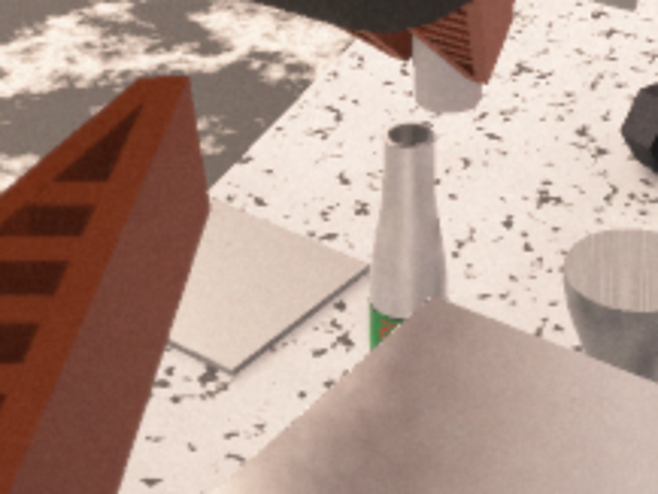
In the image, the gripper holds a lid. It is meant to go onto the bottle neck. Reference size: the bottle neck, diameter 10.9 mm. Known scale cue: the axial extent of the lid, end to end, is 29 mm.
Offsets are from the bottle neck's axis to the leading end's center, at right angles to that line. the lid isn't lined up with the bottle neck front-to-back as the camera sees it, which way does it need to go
forward, toward the camera
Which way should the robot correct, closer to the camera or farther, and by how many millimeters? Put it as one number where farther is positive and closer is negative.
-12.9 mm
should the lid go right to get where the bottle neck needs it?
no
